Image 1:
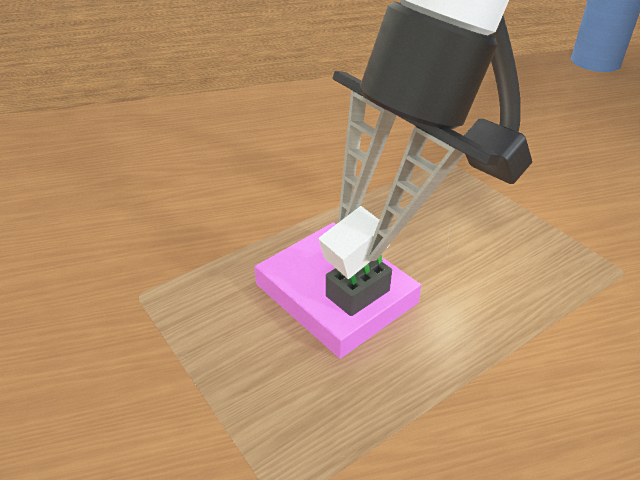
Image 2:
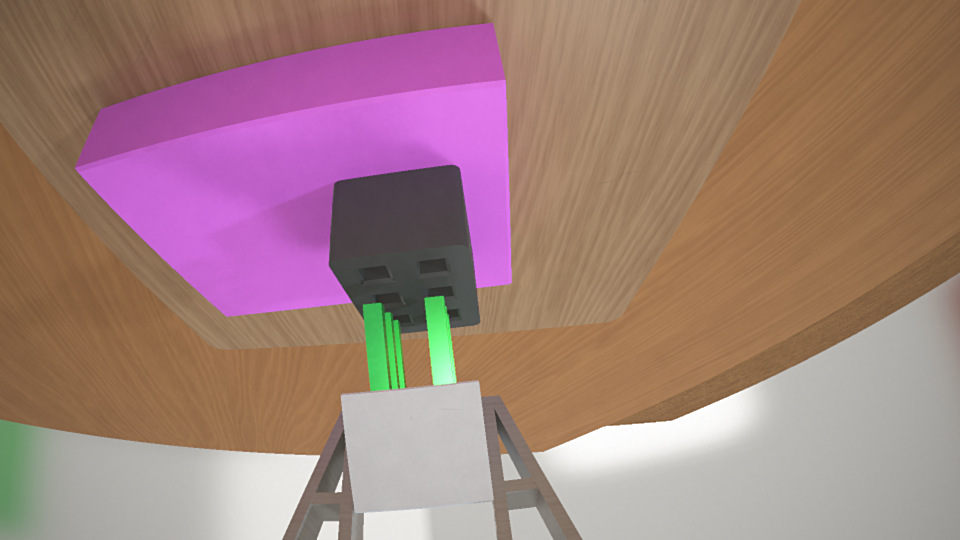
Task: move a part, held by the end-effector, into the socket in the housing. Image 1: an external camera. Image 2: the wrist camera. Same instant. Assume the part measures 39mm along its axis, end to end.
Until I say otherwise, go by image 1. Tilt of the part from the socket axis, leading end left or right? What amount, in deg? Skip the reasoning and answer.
10.4° right
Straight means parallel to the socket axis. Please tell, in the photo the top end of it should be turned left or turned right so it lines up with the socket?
right
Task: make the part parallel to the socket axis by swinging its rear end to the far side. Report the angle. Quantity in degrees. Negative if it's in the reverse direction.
+11.7
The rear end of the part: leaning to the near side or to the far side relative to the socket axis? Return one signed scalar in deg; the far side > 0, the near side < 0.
-11.7
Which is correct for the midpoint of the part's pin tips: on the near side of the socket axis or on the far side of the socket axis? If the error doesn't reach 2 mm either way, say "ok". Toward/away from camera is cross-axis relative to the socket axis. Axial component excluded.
ok
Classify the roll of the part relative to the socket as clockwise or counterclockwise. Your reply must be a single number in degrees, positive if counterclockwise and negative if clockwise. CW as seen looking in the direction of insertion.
-3.1
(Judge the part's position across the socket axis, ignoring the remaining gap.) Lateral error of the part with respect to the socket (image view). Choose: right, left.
Right
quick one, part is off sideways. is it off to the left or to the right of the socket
to the right
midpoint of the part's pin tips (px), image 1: [360, 266]
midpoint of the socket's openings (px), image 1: [359, 272]
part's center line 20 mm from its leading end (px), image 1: [356, 249]
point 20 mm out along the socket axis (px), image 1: [360, 250]
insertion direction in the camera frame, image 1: [0.00, 0.76, 0.65]
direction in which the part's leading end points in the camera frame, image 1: [0.19, 0.61, 0.77]
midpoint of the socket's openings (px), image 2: [413, 297]
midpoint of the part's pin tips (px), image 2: [410, 311]
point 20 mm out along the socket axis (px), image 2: [418, 384]
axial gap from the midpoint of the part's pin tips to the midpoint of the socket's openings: 4.0 mm
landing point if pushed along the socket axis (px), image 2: [409, 294]
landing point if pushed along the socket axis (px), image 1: [360, 270]
